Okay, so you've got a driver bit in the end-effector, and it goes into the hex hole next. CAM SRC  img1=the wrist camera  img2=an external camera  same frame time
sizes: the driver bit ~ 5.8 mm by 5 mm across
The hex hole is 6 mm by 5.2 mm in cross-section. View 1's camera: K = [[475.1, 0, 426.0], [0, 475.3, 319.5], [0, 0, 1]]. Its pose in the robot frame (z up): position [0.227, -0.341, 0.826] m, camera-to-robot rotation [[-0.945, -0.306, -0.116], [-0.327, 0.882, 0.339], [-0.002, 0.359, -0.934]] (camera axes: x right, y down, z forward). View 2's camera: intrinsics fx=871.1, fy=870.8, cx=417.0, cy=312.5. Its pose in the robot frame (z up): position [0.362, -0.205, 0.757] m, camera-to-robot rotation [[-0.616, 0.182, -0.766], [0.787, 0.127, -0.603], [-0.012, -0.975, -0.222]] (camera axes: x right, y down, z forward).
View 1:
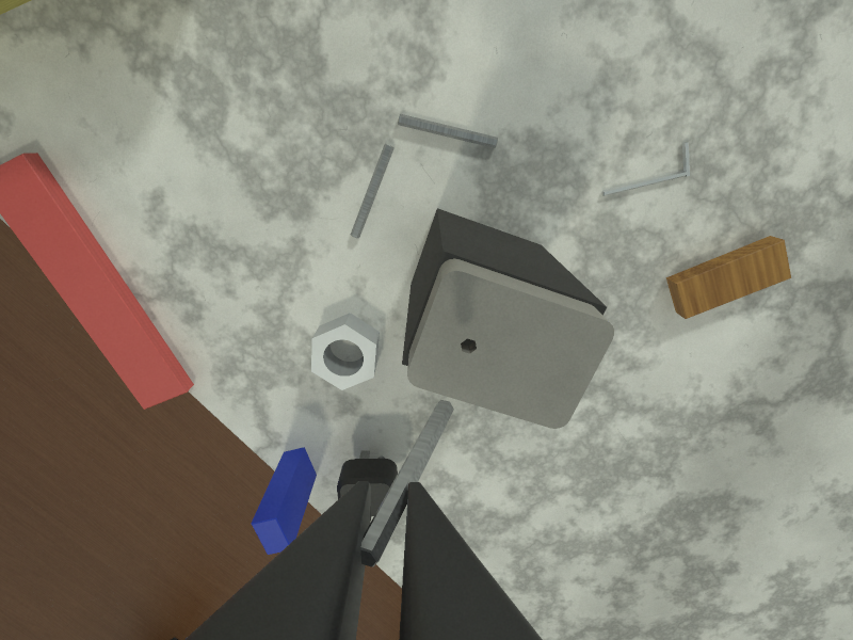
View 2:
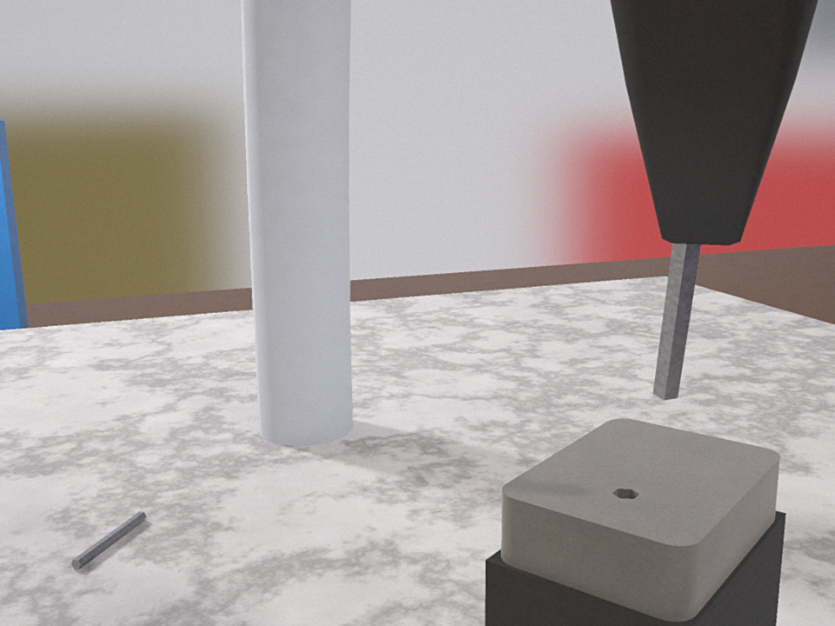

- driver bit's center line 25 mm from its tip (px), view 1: (416,461)
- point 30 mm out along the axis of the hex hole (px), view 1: (477,388)

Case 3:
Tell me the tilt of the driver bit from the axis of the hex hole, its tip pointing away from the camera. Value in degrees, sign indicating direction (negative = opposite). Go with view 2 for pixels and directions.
20

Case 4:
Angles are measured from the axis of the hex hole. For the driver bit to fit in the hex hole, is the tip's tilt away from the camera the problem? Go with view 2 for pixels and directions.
Yes
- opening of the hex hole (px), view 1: (468,346)
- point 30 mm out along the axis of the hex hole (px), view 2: (631,365)
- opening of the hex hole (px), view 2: (625,493)
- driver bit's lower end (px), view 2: (665,393)

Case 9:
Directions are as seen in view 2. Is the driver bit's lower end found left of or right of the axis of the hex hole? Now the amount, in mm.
right, 7 mm

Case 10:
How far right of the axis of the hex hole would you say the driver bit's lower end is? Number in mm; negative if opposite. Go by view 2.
7
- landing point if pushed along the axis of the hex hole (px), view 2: (659,515)

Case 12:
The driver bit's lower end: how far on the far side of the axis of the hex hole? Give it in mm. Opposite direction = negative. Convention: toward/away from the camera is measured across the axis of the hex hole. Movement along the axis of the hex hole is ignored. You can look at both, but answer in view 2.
-10

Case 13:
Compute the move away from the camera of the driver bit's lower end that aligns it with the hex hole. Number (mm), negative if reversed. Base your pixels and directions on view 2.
10
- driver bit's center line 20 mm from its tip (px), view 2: (677,311)

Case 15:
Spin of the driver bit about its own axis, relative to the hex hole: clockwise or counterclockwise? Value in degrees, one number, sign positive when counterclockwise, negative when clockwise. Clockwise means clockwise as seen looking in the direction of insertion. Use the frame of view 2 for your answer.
18

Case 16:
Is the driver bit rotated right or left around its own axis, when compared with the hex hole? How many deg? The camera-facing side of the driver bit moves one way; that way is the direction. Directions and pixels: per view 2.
right, 18°
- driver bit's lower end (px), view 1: (445,406)
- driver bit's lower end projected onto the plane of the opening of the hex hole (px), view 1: (442,366)

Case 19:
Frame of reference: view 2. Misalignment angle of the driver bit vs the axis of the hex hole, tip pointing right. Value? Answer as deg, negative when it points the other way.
-3

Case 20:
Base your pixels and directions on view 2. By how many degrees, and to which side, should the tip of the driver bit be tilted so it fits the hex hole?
3° to the right

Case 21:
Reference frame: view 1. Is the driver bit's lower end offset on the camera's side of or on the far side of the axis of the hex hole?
far side

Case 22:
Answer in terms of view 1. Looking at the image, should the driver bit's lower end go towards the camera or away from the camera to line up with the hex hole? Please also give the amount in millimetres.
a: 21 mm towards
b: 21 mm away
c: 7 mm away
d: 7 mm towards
d
